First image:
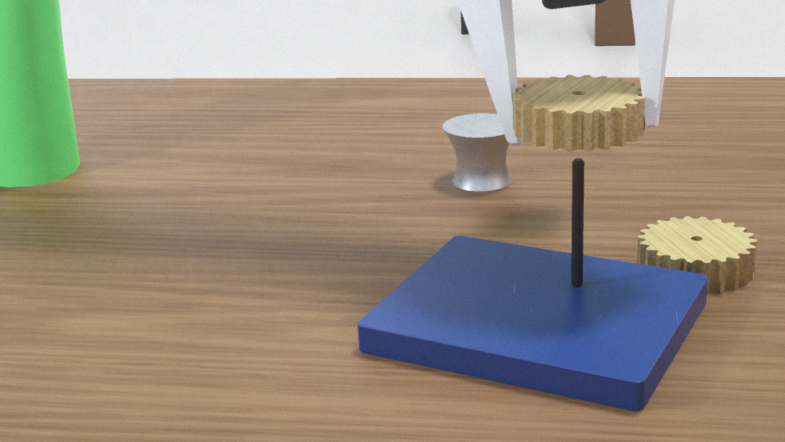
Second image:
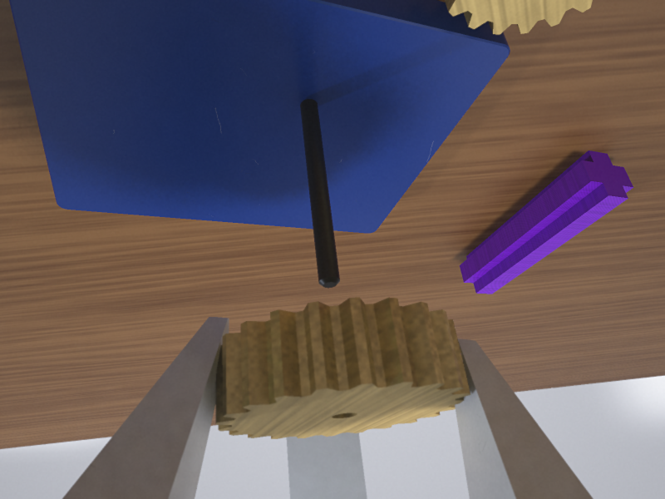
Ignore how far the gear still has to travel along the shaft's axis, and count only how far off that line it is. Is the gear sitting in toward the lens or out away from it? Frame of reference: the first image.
in

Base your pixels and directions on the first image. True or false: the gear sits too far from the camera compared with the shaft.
False

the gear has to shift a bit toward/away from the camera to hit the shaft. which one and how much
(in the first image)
away, 2.6 mm
